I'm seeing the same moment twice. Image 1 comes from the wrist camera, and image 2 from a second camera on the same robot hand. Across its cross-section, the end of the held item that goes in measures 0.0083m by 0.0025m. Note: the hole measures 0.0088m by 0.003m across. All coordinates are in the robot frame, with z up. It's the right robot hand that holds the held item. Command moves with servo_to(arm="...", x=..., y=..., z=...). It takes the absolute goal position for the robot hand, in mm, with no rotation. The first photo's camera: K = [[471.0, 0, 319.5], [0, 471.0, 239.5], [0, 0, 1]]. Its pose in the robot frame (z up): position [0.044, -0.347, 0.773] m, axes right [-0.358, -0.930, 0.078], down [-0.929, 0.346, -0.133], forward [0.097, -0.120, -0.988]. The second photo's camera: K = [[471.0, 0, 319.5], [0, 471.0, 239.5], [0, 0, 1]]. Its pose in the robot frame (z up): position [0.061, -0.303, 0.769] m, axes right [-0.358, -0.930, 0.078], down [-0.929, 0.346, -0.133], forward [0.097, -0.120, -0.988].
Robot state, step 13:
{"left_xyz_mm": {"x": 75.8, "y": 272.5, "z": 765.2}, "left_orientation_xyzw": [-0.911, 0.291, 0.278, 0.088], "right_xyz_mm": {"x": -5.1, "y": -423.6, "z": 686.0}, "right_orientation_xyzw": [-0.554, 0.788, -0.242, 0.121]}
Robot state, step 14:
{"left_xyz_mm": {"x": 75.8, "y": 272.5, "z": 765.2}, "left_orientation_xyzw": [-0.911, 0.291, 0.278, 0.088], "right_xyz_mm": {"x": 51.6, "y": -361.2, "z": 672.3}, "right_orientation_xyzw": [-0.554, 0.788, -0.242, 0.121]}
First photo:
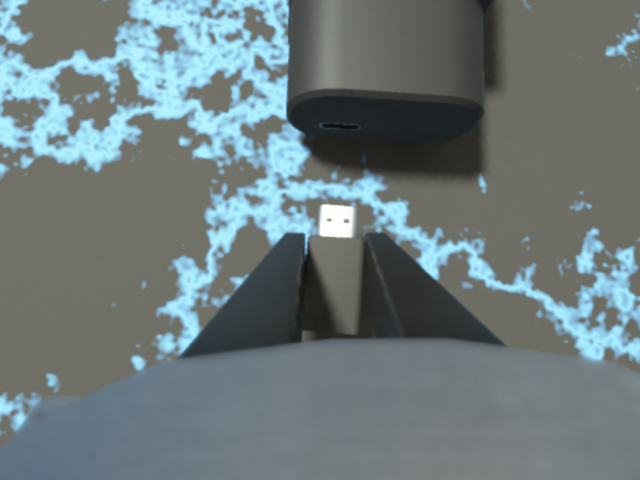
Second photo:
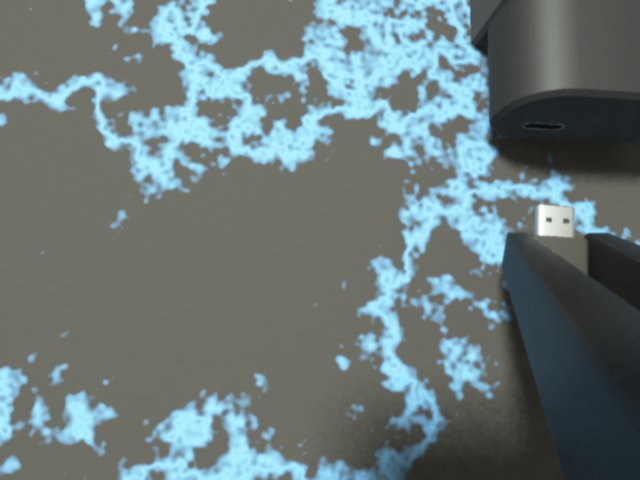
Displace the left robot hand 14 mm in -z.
servo_to(arm="left", x=75.8, y=272.5, z=751.2)
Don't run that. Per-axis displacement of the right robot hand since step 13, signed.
{"x": 56.7, "y": 62.4, "z": -13.7}
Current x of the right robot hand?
51.6 mm
